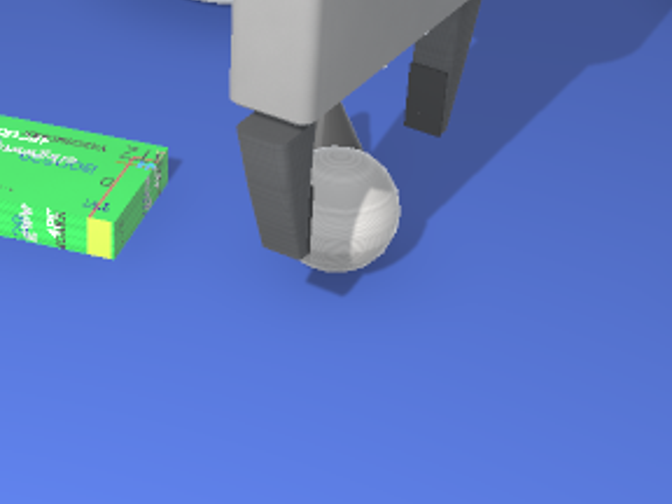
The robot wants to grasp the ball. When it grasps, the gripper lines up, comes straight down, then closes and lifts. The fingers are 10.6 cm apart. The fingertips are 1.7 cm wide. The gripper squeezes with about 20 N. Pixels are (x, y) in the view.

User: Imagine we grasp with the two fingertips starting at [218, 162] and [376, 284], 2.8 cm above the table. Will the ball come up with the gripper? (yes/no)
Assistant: no
